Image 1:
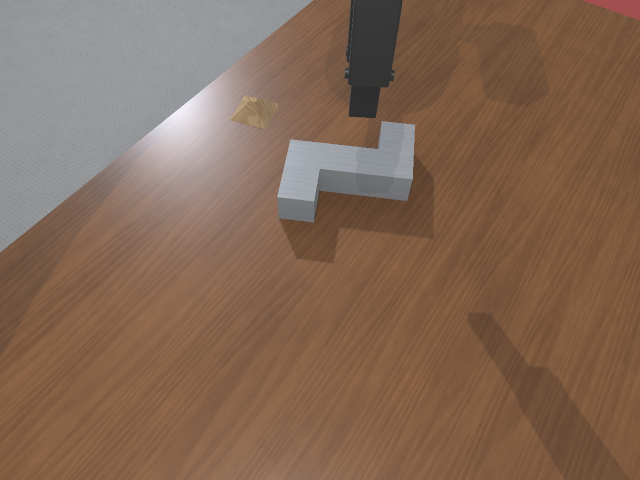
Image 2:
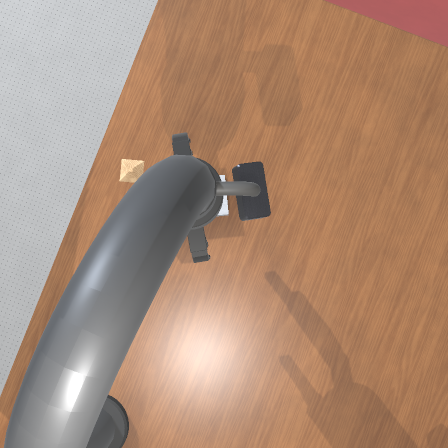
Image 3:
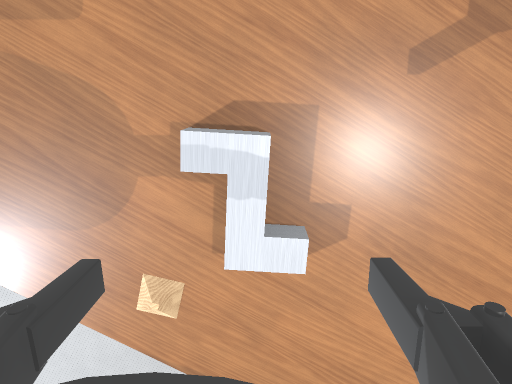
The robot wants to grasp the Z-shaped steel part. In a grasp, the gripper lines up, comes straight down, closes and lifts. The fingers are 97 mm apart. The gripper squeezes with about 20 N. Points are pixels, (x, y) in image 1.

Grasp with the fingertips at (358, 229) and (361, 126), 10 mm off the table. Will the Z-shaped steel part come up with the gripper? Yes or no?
Yes
